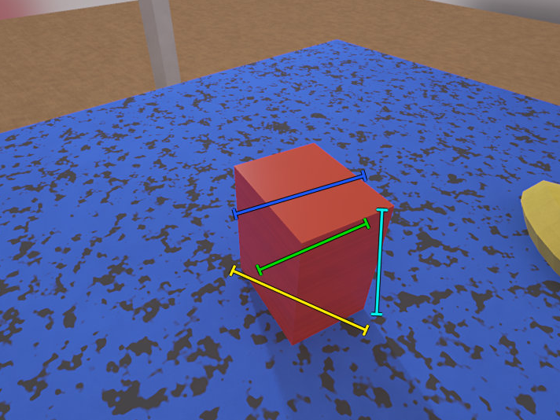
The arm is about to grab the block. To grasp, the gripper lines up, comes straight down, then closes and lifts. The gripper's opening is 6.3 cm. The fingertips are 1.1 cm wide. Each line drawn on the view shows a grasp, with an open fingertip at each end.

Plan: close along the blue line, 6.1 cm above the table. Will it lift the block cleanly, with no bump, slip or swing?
Yes
